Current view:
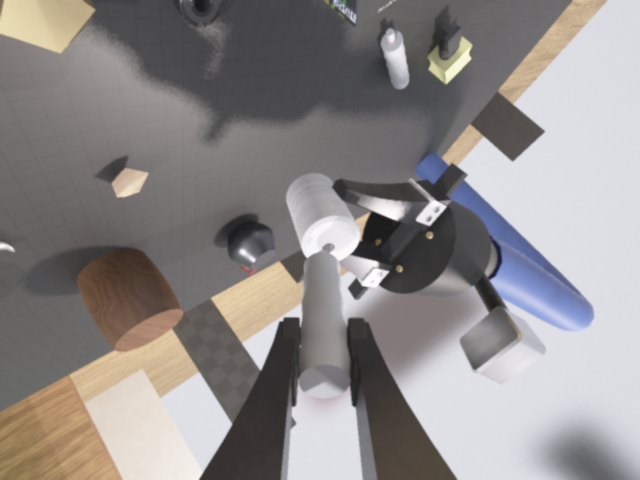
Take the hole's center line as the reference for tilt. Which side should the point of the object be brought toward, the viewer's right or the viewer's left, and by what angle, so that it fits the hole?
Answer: The viewer's left, 10°
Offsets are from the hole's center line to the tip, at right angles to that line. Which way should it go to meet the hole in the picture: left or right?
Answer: Right
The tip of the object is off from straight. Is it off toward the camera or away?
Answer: away
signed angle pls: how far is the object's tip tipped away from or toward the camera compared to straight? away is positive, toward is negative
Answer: +14°
